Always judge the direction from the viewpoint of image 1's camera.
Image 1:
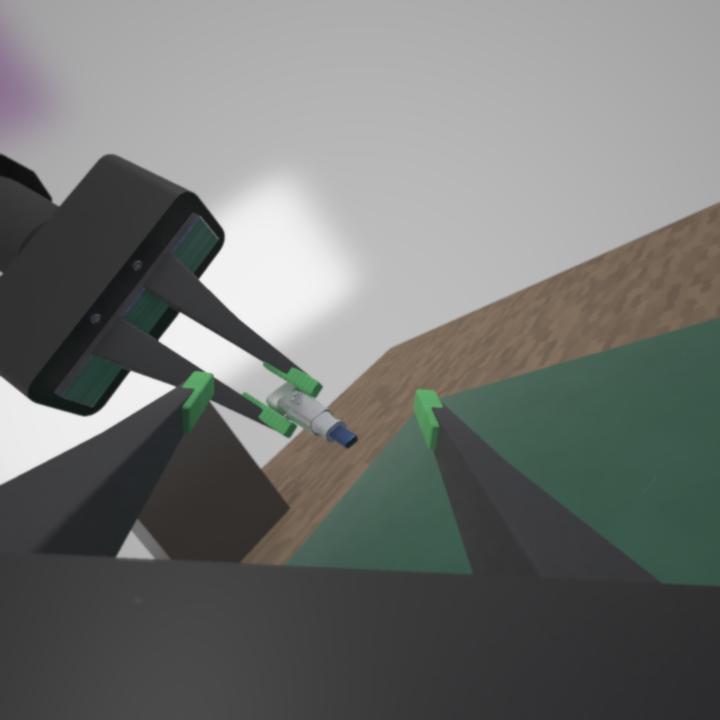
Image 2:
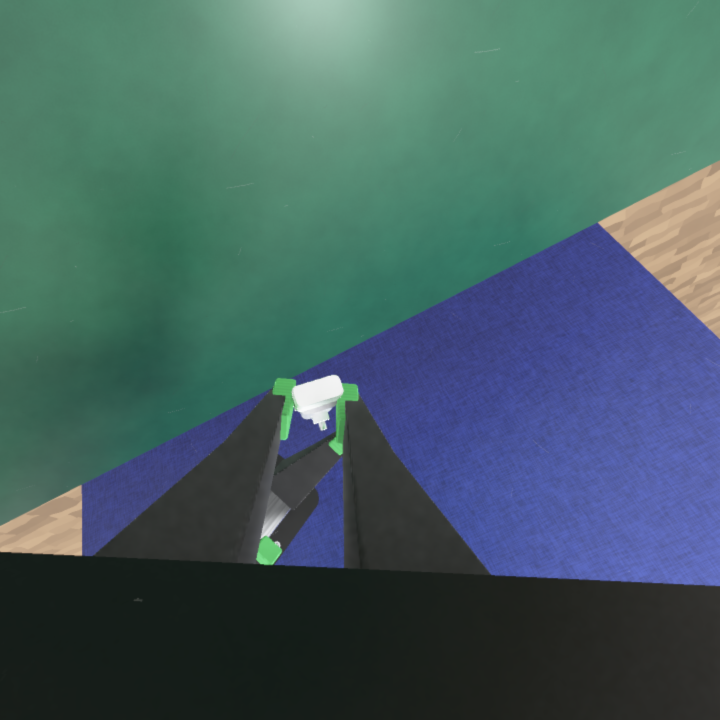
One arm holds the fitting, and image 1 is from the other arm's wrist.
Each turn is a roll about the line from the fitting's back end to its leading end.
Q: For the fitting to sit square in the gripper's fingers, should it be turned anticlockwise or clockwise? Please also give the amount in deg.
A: anticlockwise, 22°

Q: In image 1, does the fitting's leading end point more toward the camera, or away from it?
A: toward

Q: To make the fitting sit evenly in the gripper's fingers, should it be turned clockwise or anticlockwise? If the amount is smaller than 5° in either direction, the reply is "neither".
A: anticlockwise
